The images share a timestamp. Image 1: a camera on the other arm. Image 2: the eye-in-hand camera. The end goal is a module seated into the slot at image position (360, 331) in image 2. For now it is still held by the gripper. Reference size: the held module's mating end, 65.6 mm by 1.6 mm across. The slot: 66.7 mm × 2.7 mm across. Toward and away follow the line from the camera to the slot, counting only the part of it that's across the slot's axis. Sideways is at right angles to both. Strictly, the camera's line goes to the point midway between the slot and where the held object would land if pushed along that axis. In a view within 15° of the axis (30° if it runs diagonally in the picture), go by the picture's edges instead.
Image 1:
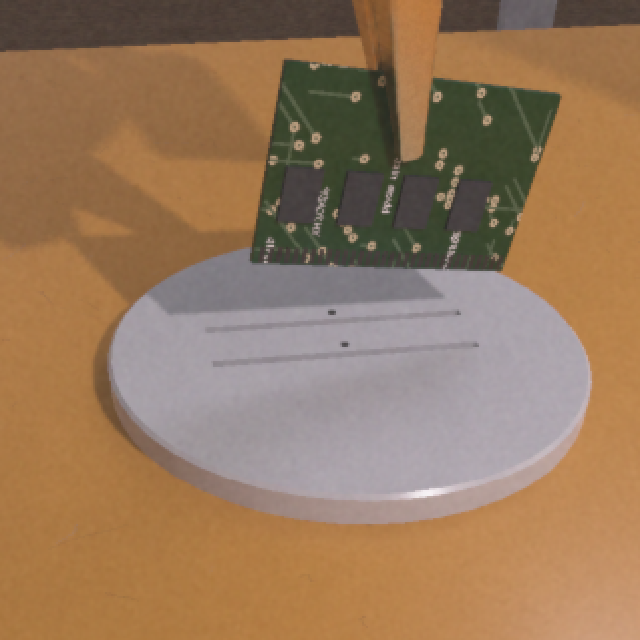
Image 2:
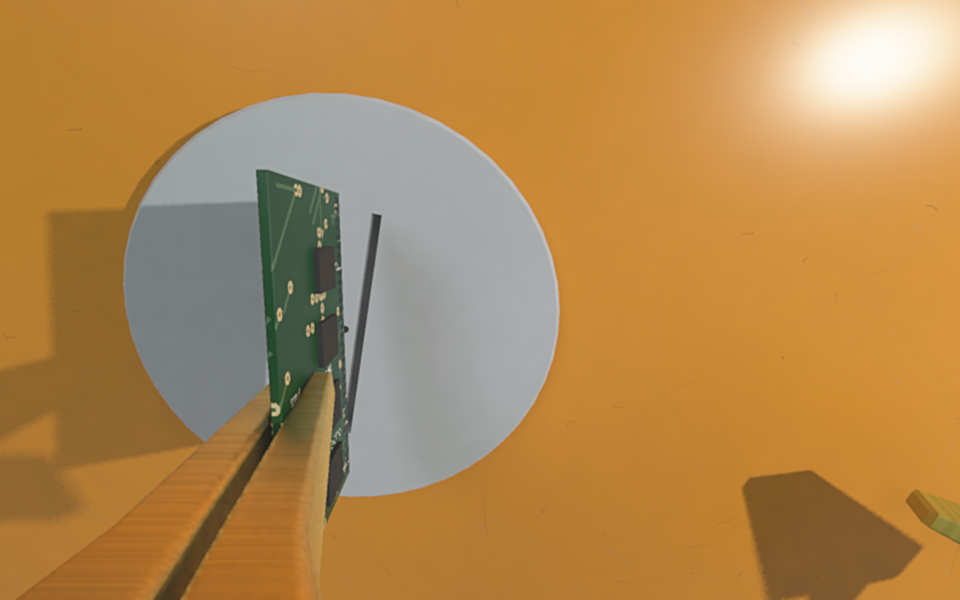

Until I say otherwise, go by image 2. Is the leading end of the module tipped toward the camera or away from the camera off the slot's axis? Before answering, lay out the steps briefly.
Leading end at (341, 337)
30 mm back along its center line: (298, 376)
If it were straight, that would be at (299, 407)
The difference has a component of 25.5 px toward the camera
At about 5.13 px/mm, that's 25.5 / 5.13 = 5.0 mm
Its back end leans asin(5.0 / 30) = 10° that way, so its leading end points away from the camera
Final answer: away

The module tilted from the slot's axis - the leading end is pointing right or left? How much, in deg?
right, 5°

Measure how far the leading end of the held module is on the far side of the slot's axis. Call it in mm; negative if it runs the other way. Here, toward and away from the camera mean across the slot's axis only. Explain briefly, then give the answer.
Image 2: leading end at (341, 337), slot at (360, 331)
Image 1: leading end at (382, 266), slot at (347, 353)
Let g be the gap along the axis, d the offset away from image 2's camera, and s the offset to the right in image 2
s ≈ -3.4 mm
In image 2 it looks 3.2 mm out along the axis: 0.43 g + 0.9 d + 0.03 s = 3.2
In image 1 it looks 19.9 mm out along the axis: 0.86 g + 0.05 d - 0.51 s = 19.9
Solving: g = 21.5 mm, d = -6.6 mm
Final answer: -6.6

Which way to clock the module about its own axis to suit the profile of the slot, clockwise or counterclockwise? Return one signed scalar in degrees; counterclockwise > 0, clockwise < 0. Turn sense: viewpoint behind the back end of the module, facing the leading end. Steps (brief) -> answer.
Across its leading end, its midline runs from (335, 198) to (346, 466)
Matched to the slot, that would run from (363, 201) to (320, 464)
So it's rolled about 11° counterclockwise
Final answer: -11
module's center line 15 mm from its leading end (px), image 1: (399, 202)
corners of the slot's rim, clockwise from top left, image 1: (212, 361), (475, 341), (478, 347), (213, 367)
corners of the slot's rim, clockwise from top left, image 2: (371, 213), (381, 215), (350, 432), (341, 431)
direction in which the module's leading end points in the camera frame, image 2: [-0.06, -0.14, 0.99]
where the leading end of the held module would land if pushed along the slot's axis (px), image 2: (359, 306)
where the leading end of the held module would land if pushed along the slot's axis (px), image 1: (376, 349)

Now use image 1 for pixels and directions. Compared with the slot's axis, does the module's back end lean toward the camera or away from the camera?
away

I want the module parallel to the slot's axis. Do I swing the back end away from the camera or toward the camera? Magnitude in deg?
toward, 4°
